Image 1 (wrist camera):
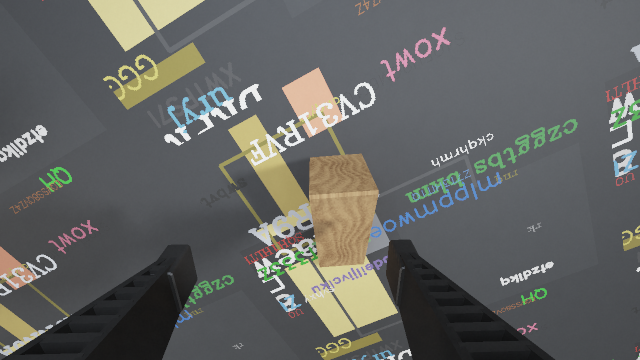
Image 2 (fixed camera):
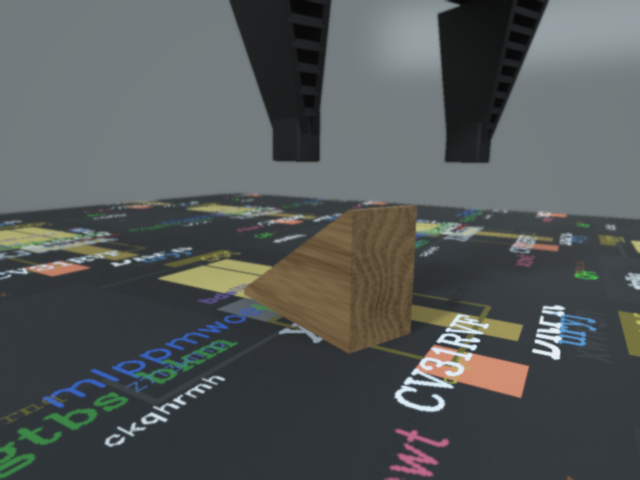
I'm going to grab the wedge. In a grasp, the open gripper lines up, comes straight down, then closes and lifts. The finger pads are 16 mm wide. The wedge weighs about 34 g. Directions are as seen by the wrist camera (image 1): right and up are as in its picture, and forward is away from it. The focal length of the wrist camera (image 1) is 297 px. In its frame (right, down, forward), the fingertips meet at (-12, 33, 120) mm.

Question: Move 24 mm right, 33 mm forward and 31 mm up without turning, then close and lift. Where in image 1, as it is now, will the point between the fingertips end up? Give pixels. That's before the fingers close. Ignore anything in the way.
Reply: (343, 182)

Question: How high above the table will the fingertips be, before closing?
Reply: 20 mm

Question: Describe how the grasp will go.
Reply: It's held firmly, and lifts cleanly.

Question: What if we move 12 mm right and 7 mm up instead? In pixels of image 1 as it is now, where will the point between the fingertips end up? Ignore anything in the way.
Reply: (321, 242)

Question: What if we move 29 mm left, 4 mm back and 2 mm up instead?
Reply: (215, 257)
